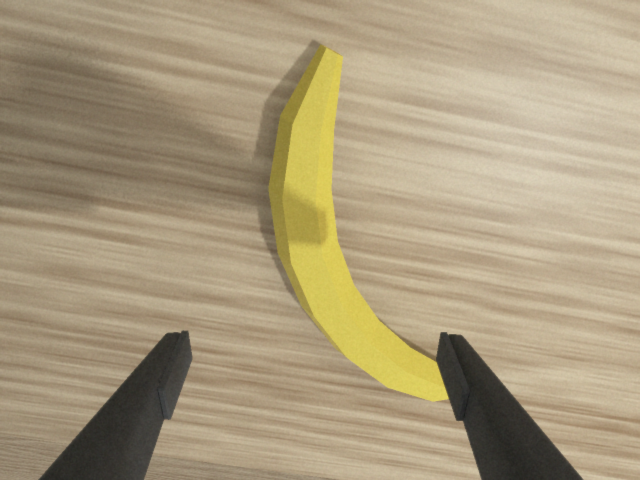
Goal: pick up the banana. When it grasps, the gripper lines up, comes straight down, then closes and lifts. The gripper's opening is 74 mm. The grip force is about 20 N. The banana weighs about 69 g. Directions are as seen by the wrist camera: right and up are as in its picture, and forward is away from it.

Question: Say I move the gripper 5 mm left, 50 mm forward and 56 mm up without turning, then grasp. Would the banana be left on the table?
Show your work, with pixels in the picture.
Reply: Open fingertips: [214, 180] and [394, 182]
Their height above the table: 8 mm
Way in: clear.
The fingers overlap it by 14 mm from their tips.
Width at the pads: 25 mm
Once gripped, the pads press on it head-on.
Weight: about 69 g
Center of mass: [349, 285], 53 mm horizontally from the middle of where it's gripped
The pads can hold that.
Answer: No.

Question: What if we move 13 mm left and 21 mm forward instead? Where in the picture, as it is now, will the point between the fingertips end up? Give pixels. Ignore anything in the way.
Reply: [277, 330]

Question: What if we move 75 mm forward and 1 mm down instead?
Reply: [316, 310]

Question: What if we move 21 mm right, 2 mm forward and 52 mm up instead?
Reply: [384, 171]

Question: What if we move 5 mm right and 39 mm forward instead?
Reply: [328, 321]

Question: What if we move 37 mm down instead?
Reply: [314, 469]

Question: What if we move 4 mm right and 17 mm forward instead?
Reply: [328, 332]

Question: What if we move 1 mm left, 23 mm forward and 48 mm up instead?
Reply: [313, 191]

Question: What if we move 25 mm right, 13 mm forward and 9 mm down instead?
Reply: [390, 361]
